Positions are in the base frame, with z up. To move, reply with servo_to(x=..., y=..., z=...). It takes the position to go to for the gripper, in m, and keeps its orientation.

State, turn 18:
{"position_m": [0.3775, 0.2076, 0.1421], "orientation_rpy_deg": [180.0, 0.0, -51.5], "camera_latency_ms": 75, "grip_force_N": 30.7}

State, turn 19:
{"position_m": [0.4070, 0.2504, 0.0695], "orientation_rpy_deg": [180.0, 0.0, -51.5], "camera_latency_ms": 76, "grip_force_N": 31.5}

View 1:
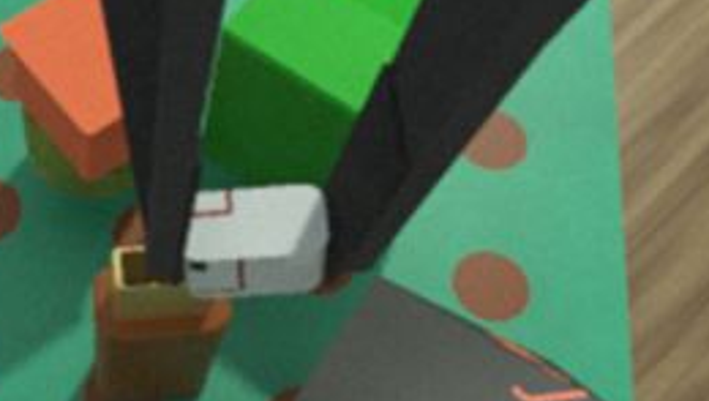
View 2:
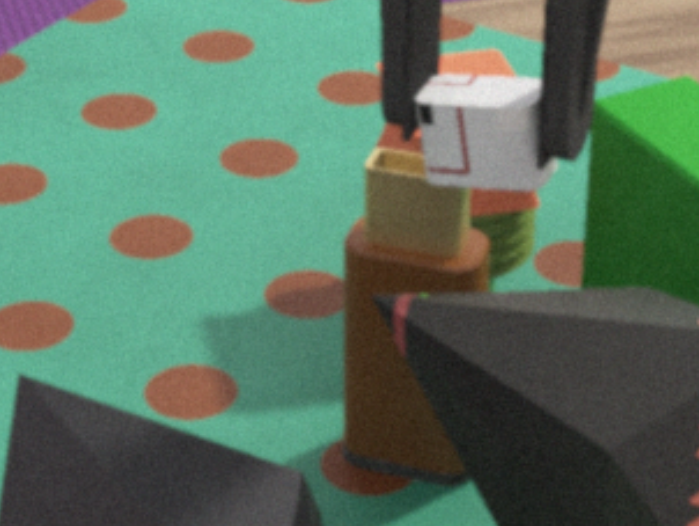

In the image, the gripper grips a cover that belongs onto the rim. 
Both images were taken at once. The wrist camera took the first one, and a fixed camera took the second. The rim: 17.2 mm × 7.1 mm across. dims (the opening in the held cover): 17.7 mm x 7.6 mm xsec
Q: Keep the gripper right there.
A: servo_to(x=0.4070, y=0.2504, z=0.0695)
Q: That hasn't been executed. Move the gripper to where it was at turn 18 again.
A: servo_to(x=0.3775, y=0.2076, z=0.1421)
